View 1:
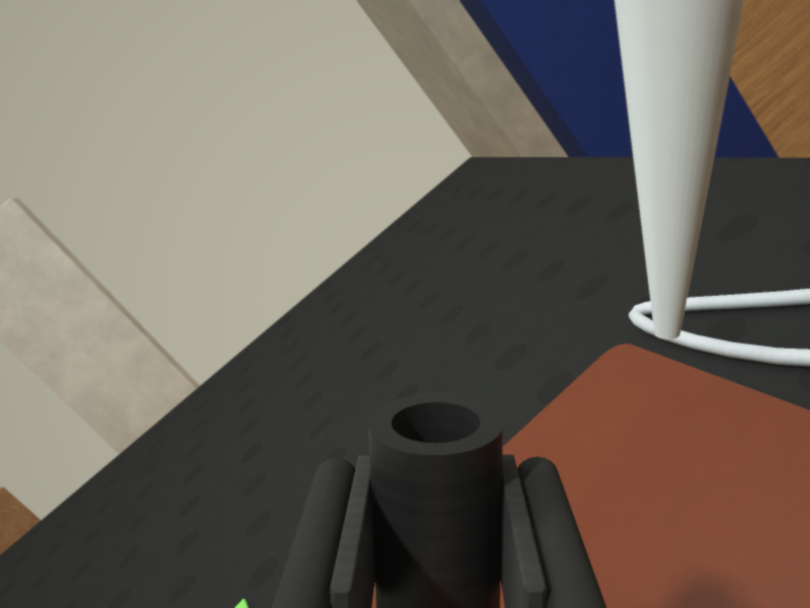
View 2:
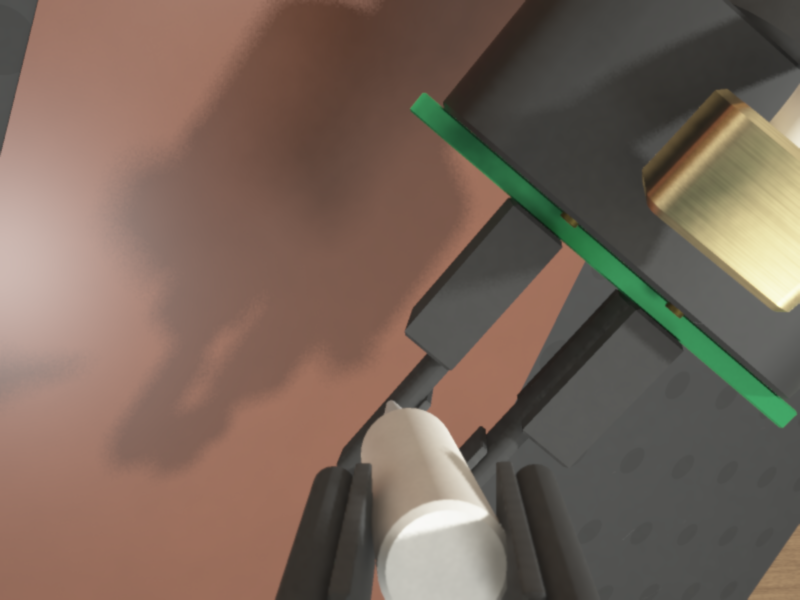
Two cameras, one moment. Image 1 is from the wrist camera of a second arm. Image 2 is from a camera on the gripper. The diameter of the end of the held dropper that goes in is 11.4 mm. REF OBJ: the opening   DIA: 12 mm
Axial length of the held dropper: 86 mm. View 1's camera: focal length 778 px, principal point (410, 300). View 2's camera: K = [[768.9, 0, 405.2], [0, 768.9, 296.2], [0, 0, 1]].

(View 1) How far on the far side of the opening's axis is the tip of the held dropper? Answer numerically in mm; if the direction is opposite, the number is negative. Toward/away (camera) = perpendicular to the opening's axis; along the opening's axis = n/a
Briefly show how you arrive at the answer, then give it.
View 1: tip at (667, 333), opening at (435, 421)
View 2: tip at (391, 405), opening at (394, 504)
Let g be the gap along the axis, d the offset away from view 1's camera, and s the offset to the right in view 1
s ≈ 24.9 mm
In view 1 it looks 7.9 mm out along the axis: 0.89 g + 0.45 d - 0.06 s = 7.9
In view 2 it looks -3.3 mm across the axis (right is positive): -0.66 d - 0.75 s = -3.3
Solving: g = 22.3 mm, d = -23.3 mm
So: -23.3
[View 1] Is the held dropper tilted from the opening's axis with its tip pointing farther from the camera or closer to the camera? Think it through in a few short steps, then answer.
If it were straight, the held dropper would be seen about 70° from end-on
It's seen about 63° from end-on
Its back end leans 70 - 63 = 7° closer to the camera, so its tip points farther from the camera
So: farther
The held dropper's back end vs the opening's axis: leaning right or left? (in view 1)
left
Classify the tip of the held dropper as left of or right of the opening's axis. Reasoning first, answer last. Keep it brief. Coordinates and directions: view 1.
Tip at (667, 333), opening at (435, 421)
Gap along the axis ≈ 22.1 mm
Pushed straight in, it lands at (650, 537)
Its miss has a component of 213.4 px right
Scale that way ≈ 8.58 px/mm
Offset = 213.4 / 8.58 = 24.9 mm
So: right
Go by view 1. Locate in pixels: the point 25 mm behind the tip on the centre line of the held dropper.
(676, 54)
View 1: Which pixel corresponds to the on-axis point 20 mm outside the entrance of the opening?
(433, 278)
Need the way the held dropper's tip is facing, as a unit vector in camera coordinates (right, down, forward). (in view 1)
[0.10, 0.91, 0.41]
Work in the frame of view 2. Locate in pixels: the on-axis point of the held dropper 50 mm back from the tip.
(414, 475)
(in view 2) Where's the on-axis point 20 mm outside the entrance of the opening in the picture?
(390, 537)
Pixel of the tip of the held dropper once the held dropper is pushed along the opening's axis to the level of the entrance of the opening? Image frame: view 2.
(395, 382)
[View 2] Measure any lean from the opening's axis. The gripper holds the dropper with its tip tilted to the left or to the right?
The tip is tilted to the left.
